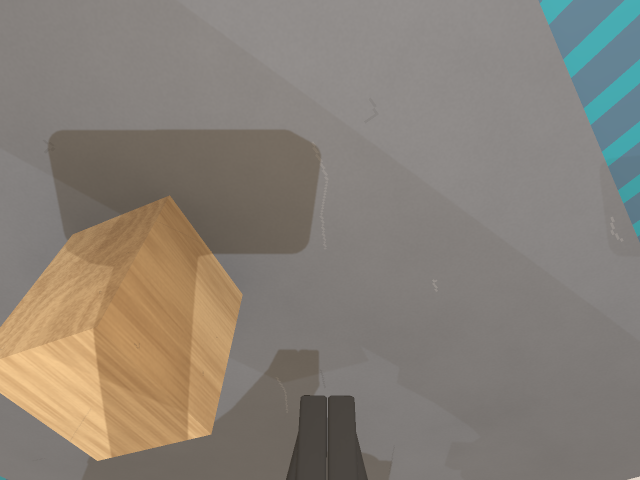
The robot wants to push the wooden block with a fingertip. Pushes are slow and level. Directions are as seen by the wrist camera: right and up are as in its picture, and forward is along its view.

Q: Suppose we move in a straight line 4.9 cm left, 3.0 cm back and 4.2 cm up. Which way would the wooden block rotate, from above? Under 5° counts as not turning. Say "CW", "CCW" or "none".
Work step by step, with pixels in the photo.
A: The push goes from (327, 417) to (69, 259).
In the photo, it goes mostly left.
The center of mass is at (134, 324). Projected to the push's height, it's at (116, 363).
The push's line passes above the center of mass.
Pushing left, above the center of mass, turns it counterclockwise.
Answer: CCW

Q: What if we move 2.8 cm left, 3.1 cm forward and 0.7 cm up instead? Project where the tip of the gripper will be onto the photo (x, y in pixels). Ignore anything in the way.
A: (238, 359)

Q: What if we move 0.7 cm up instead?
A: (327, 392)
